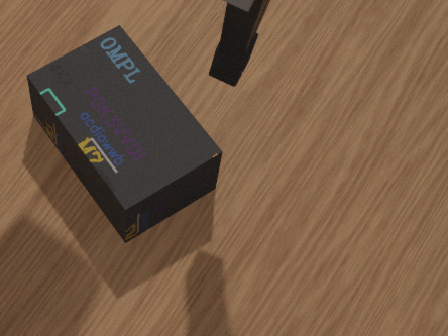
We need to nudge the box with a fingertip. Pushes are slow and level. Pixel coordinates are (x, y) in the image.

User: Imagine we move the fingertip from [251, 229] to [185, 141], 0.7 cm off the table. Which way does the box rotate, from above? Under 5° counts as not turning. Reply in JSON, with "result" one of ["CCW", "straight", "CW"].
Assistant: {"result": "CCW"}
